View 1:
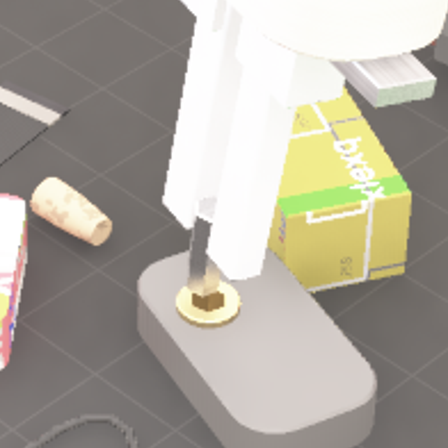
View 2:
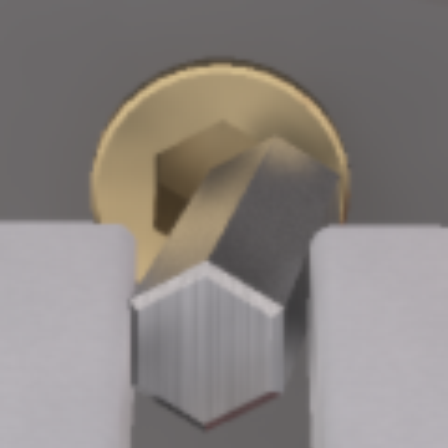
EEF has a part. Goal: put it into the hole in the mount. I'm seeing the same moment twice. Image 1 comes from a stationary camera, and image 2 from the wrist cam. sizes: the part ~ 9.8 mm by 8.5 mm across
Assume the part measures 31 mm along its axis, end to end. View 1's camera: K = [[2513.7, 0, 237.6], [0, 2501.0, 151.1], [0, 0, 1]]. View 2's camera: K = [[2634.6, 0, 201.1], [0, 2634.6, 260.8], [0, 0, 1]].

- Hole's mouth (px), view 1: [208, 299]
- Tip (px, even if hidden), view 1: [202, 284]
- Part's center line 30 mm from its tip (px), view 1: [212, 209]
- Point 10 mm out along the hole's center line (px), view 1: [209, 271]
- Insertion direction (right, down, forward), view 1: [-0.03, 0.78, 0.62]
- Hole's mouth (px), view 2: [220, 194]
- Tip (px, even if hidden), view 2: [275, 206]
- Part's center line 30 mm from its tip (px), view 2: [206, 347]
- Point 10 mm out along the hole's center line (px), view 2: [219, 236]
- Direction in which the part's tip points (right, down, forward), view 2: [0.15, -0.28, 0.95]
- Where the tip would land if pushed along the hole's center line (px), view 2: [275, 195]
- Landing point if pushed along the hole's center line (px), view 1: [202, 291]
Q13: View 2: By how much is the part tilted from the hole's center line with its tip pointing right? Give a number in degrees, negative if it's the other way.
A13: 8
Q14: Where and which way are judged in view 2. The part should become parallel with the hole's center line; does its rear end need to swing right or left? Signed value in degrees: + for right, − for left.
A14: 8
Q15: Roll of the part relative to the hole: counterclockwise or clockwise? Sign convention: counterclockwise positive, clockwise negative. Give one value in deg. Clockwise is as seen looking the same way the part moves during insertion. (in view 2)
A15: 2
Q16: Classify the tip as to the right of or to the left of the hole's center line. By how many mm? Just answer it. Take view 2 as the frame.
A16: Right, 3.6 mm
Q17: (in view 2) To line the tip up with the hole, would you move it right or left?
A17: Left
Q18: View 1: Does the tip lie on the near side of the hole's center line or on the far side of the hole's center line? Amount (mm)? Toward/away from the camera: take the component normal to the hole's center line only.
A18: Far side, 3.2 mm
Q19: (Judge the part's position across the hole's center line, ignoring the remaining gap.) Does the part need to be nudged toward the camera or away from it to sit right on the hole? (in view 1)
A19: Toward it
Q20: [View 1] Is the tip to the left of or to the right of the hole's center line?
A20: Left
